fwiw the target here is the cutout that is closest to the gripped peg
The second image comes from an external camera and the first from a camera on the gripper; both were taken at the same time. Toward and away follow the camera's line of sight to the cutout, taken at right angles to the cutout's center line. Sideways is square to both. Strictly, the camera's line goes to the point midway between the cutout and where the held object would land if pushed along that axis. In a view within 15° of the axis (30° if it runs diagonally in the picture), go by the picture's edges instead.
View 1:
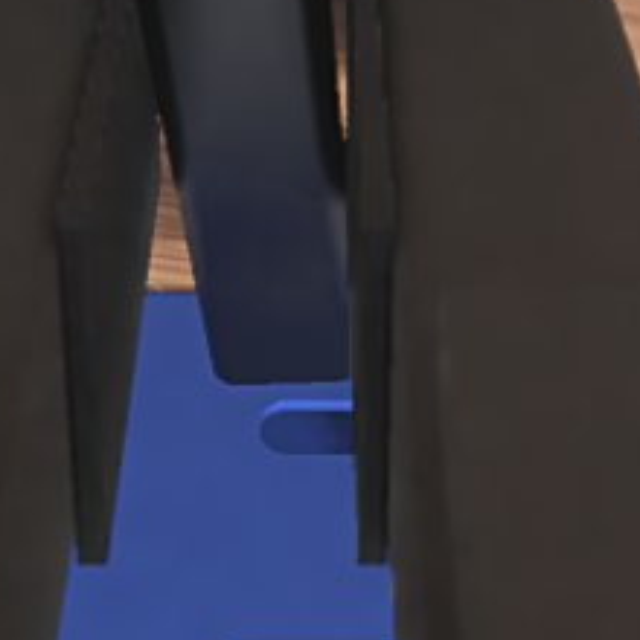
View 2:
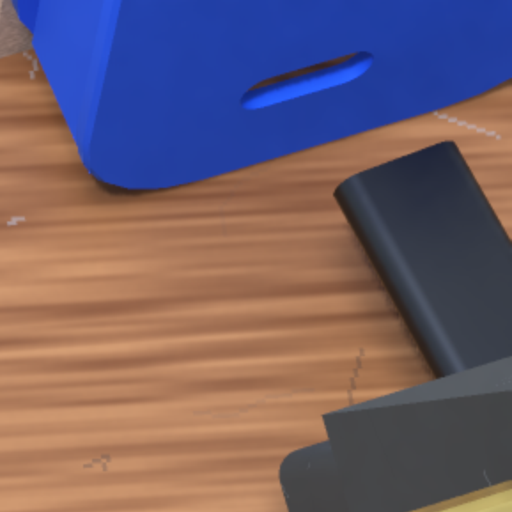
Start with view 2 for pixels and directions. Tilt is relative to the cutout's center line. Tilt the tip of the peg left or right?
Right
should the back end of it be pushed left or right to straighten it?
left
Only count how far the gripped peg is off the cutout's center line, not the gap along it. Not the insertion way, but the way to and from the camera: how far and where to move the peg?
1.3 mm closer to the camera
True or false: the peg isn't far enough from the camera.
False
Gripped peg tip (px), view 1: (287, 360)
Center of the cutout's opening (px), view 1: (335, 427)
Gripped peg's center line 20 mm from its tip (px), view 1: (261, 186)
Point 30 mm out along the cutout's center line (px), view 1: (340, 178)
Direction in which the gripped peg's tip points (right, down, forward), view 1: [0.07, 0.62, 0.79]
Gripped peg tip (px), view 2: (394, 169)
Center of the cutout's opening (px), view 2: (306, 80)
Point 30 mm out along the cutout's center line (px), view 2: (468, 421)
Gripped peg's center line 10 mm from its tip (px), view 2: (456, 280)
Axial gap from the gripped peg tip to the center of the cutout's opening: 9.1 mm
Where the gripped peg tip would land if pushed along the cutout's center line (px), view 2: (346, 69)
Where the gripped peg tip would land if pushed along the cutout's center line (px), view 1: (288, 426)
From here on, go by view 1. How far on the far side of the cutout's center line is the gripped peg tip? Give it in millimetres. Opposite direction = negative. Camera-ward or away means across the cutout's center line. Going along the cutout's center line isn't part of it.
0.1
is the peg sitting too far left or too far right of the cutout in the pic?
too far left
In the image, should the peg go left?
No
